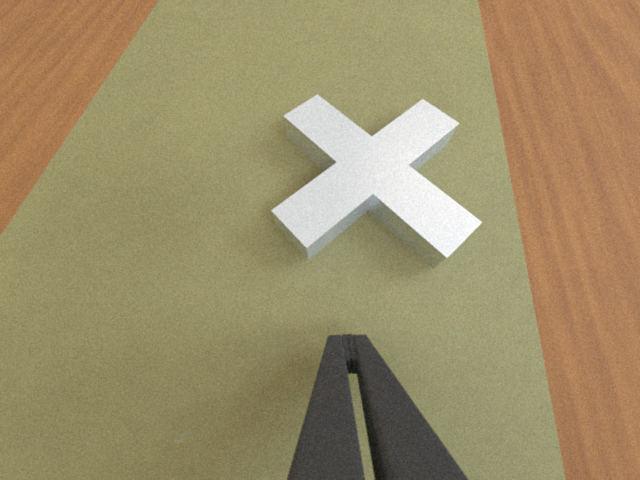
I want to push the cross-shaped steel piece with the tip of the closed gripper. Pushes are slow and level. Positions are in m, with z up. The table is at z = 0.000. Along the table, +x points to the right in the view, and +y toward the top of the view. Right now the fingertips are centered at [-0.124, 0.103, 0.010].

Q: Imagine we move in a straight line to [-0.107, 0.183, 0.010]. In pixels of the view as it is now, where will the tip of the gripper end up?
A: [372, 180]

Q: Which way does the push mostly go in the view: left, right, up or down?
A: up

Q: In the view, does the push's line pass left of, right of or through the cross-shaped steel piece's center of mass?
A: Through it

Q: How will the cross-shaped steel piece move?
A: It slides along with almost no turn.
